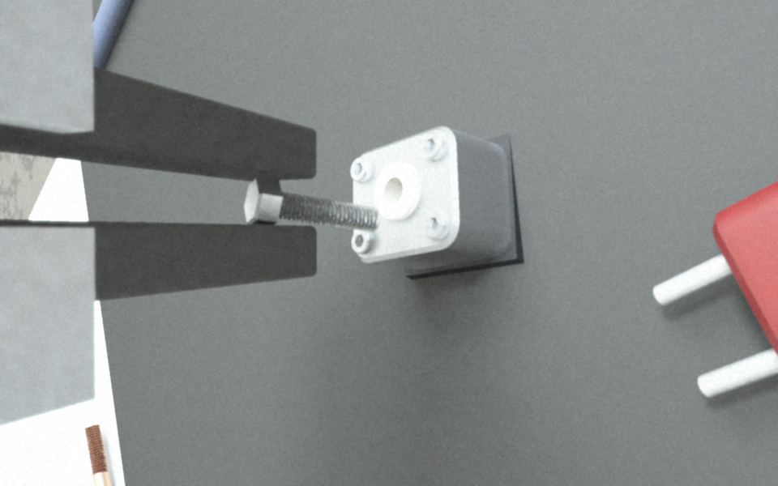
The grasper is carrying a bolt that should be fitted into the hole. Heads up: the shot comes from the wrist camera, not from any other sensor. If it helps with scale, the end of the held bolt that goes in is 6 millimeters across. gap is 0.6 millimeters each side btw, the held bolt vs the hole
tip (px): (375, 220)
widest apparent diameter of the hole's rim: 29 px
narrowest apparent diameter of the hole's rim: 20 px
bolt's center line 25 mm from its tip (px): (269, 203)
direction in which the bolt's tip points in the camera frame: [0.87, 0.12, 0.47]
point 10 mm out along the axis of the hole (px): (363, 184)
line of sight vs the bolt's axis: 63.2°
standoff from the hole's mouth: 12.5 mm
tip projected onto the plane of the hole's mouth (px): (413, 226)
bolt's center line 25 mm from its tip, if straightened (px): (284, 203)
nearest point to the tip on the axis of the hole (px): (355, 182)
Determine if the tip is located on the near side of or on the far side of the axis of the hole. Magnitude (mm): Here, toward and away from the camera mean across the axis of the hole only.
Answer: near side, 9.4 mm
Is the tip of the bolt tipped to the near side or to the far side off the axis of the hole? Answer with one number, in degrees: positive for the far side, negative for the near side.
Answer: -15.2
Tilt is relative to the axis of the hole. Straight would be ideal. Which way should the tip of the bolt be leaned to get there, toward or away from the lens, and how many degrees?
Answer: Away from the lens, 15.2°
